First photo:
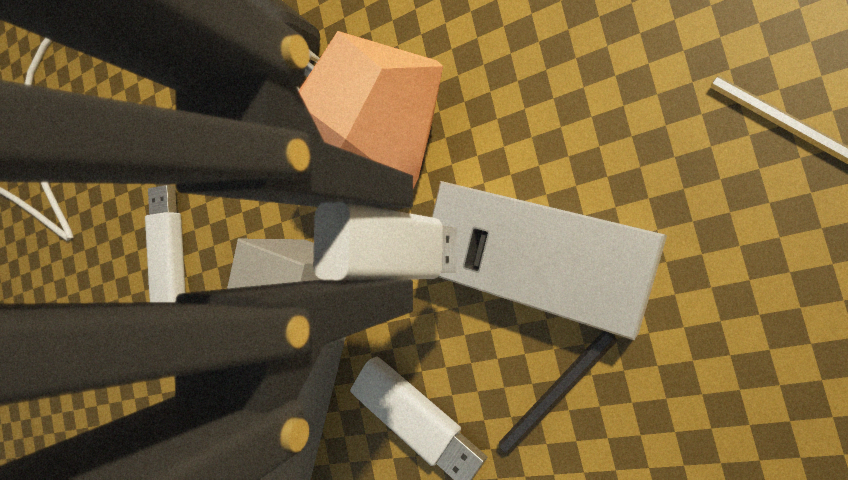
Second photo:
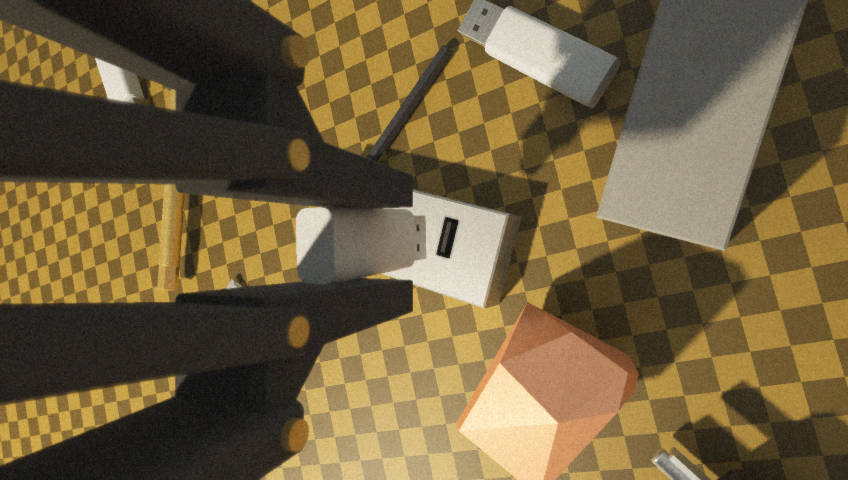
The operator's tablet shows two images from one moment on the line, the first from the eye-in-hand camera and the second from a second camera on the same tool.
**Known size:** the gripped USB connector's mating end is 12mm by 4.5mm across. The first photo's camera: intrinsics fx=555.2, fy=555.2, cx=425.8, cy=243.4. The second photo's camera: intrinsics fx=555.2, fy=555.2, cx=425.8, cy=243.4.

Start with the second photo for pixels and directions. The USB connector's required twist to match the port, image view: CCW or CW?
CW
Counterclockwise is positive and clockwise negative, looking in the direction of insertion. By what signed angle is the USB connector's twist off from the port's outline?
+15°
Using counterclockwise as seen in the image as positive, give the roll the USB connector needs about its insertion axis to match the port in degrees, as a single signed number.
-15
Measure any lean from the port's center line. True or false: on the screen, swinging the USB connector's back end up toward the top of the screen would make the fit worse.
False
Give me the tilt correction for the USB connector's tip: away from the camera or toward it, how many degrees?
Toward the camera, 3°
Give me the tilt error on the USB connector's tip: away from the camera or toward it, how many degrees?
Away from the camera, 3°
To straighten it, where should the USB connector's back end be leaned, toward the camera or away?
It should be leaned away from the camera.
